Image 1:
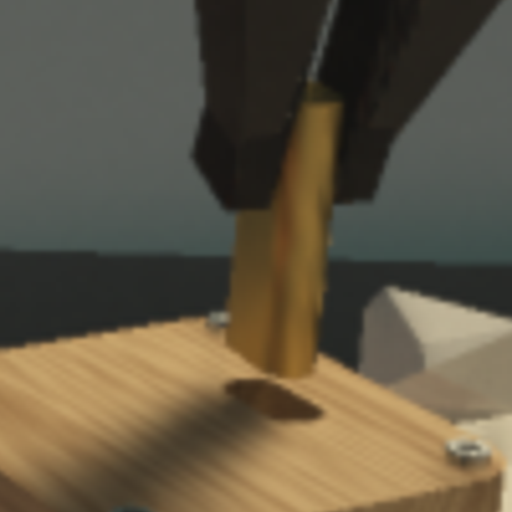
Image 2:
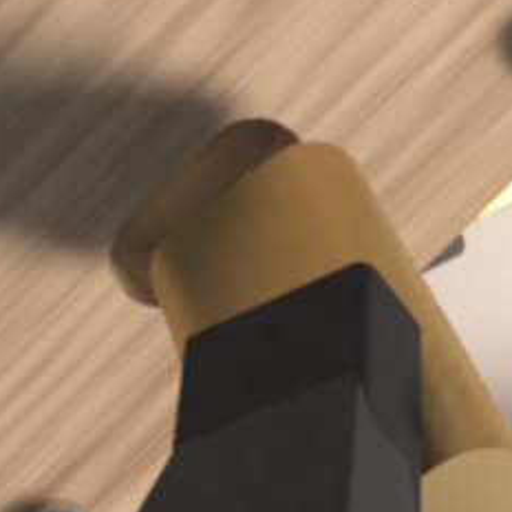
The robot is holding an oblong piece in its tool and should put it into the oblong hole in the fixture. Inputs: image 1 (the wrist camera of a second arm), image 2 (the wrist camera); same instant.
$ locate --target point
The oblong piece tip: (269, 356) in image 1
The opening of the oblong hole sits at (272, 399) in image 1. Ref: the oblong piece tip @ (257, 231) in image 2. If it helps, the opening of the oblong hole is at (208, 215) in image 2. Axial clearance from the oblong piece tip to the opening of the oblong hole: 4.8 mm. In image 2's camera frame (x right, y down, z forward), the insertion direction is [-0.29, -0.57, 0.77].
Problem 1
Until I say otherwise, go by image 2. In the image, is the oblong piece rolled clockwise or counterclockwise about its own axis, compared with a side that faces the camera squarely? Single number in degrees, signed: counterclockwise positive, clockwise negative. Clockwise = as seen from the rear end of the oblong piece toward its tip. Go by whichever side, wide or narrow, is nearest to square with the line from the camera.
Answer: 13
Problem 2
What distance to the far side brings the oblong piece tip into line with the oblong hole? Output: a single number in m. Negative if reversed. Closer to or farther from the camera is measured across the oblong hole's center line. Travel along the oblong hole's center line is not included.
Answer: 0.0002
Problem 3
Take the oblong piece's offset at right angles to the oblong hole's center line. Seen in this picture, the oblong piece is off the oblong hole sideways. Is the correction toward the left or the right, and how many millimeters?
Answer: Toward the left, 2.5 mm
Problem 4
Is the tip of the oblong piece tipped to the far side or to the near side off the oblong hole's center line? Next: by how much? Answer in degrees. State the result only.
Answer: 1 degree to the near side
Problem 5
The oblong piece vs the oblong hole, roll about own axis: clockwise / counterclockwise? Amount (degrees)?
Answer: 9 degrees clockwise
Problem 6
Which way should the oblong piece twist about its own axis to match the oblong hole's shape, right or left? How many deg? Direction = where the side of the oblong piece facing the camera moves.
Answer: 9 degrees left
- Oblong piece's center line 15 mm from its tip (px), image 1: (281, 240)
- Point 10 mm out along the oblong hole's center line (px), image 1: (278, 323)
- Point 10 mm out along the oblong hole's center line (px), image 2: (241, 288)
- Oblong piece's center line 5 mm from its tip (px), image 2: (275, 269)
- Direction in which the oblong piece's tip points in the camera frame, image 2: [-0.29, -0.59, 0.75]
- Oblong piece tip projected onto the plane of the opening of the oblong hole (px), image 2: (241, 197)
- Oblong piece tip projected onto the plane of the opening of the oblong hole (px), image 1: (266, 392)
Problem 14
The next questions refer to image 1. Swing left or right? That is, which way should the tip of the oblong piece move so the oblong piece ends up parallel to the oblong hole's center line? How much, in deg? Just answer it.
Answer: 1 degree right
